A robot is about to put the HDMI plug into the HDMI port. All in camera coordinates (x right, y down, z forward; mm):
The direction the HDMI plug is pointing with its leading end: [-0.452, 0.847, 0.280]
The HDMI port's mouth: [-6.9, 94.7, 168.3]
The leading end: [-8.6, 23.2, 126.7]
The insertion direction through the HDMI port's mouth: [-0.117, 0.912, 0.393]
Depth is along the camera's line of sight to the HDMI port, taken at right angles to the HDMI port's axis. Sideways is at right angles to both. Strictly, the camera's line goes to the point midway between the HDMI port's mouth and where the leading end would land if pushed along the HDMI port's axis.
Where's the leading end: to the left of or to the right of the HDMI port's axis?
Left
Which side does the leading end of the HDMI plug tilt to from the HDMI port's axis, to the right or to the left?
Left
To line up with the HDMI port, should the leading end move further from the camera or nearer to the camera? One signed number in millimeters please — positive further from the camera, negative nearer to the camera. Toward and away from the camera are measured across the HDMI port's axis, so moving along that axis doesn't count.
10
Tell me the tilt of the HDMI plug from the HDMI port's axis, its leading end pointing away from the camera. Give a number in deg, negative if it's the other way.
-5.8
